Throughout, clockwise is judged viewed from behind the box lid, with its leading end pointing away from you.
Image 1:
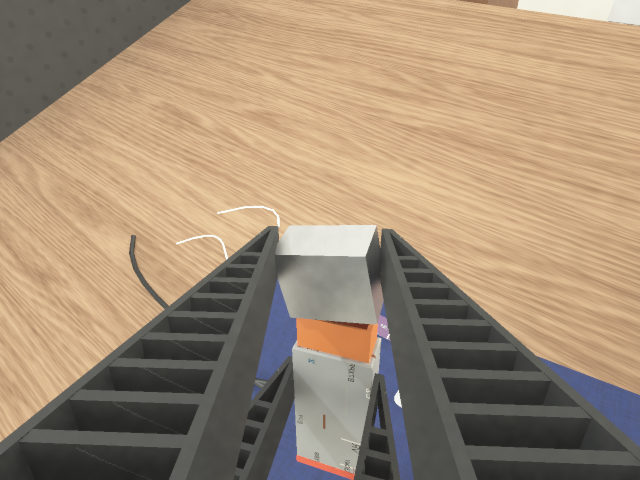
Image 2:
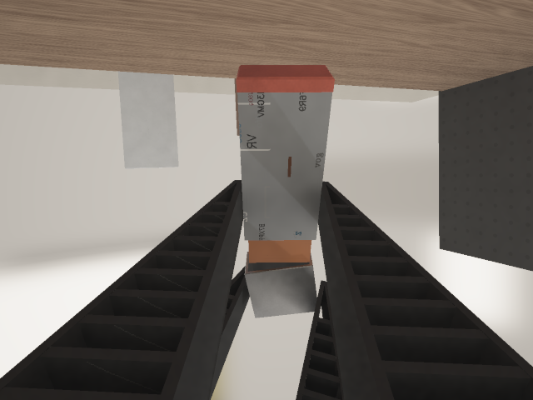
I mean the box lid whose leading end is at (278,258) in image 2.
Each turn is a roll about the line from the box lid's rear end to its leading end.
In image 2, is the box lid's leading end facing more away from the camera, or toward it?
Toward
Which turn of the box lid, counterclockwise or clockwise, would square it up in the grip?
Counterclockwise
